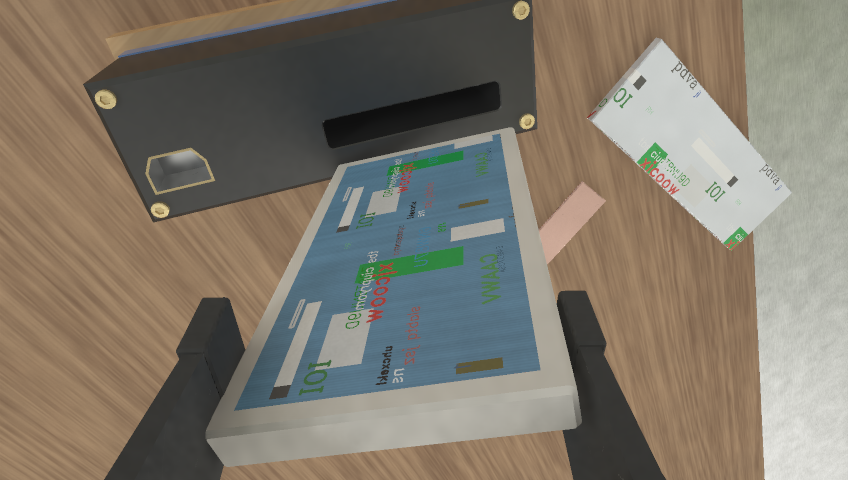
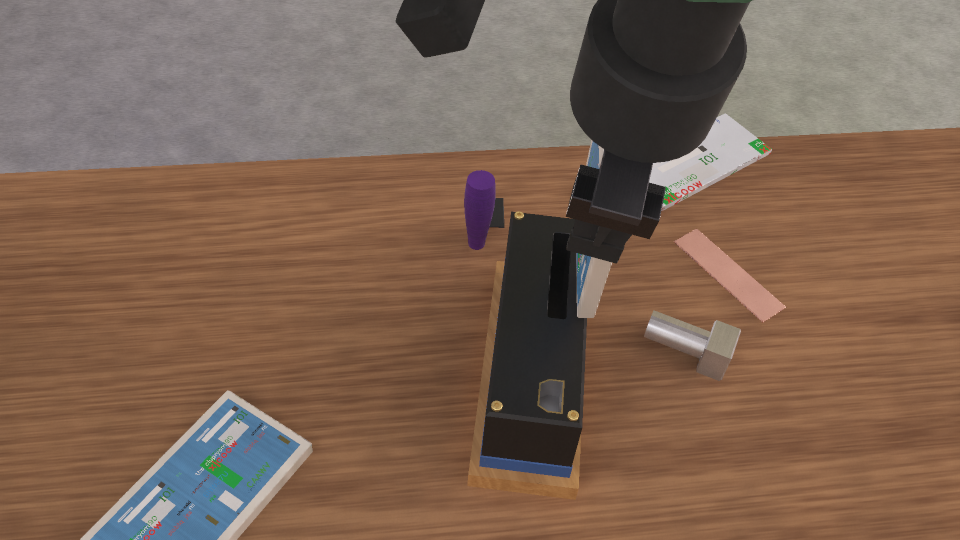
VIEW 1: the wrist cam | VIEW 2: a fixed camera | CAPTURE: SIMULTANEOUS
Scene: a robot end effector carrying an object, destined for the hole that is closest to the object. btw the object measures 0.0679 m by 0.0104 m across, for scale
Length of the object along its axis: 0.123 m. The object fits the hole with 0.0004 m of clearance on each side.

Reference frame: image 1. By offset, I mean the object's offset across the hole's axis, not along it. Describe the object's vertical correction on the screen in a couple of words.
Move it up
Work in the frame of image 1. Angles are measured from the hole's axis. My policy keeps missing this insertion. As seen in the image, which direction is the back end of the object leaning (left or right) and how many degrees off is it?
Left, 17 degrees
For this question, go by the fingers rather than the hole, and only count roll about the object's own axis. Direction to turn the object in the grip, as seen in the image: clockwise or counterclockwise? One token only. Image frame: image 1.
clockwise
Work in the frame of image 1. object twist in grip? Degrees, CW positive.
-13°
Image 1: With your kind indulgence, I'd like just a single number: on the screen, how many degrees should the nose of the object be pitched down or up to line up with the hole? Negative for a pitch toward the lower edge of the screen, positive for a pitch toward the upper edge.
-2°
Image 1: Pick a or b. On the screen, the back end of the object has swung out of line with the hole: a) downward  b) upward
a
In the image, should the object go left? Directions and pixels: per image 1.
Yes
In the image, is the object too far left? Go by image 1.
No
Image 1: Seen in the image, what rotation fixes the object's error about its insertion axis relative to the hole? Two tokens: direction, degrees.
clockwise 5
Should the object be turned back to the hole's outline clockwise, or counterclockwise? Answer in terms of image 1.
clockwise
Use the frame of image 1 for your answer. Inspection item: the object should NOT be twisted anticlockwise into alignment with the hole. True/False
True
